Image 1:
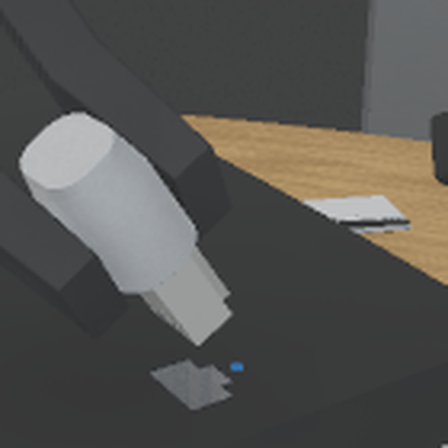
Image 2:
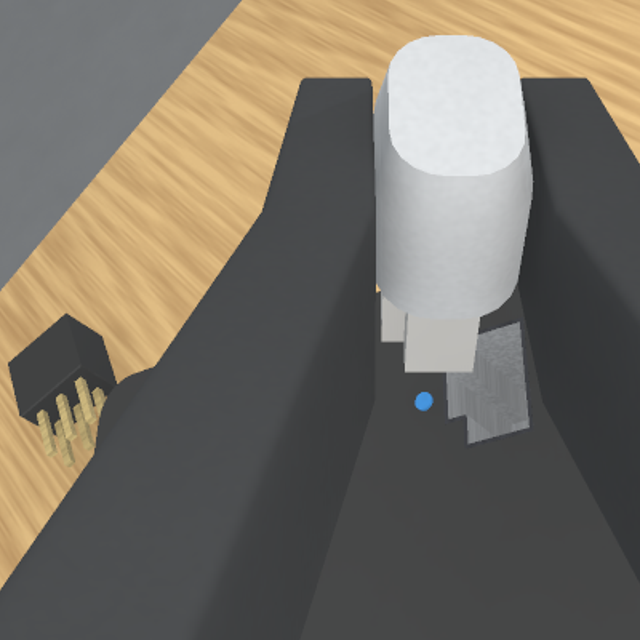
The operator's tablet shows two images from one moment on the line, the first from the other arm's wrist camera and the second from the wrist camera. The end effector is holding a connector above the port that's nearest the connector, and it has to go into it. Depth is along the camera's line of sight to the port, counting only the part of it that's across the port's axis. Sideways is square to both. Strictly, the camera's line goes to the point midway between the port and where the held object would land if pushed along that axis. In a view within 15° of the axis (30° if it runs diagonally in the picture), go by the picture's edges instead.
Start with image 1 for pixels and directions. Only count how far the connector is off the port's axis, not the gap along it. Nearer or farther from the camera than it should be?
nearer

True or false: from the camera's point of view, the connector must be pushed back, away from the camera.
True

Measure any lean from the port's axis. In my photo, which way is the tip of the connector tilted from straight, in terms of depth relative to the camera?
Away from the camera

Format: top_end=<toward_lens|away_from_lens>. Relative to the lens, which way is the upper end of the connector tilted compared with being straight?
top_end=toward_lens

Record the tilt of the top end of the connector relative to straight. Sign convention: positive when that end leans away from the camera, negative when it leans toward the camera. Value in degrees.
-19°

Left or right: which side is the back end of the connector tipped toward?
Left

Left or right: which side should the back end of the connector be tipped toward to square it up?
Right
